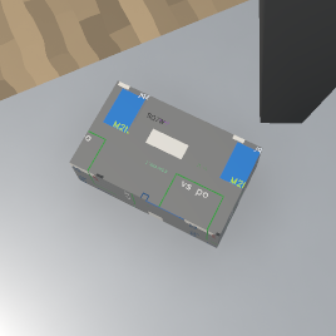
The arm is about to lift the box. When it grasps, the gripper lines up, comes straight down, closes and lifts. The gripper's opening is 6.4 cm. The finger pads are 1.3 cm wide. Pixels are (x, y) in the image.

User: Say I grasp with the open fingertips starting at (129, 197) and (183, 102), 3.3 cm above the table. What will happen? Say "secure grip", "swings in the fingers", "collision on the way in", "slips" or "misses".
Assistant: secure grip
